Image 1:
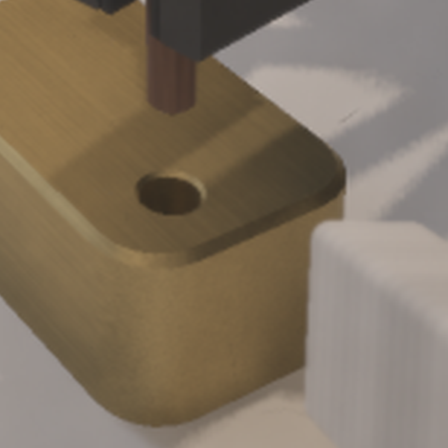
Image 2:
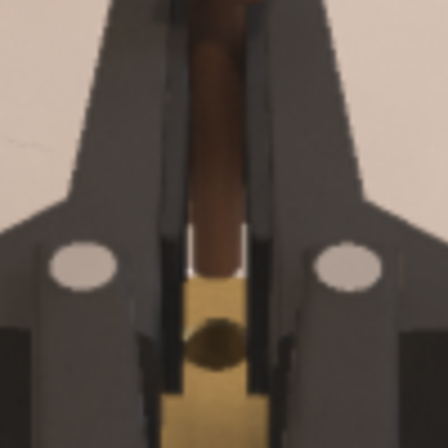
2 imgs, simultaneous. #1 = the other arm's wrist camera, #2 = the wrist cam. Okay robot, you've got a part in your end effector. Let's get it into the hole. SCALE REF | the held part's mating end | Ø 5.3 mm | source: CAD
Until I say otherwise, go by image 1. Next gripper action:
It's lined up and straight, so guide it straight in.
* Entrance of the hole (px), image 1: (170, 192)
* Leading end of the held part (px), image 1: (171, 103)
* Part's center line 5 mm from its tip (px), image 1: (171, 65)
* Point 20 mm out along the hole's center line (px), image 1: (171, 43)
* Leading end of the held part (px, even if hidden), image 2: (215, 267)
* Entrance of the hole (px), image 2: (216, 344)
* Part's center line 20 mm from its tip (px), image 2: (216, 120)
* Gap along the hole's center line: 1.22 cm
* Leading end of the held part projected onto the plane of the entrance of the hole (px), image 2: (216, 344)
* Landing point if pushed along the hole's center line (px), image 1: (170, 192)
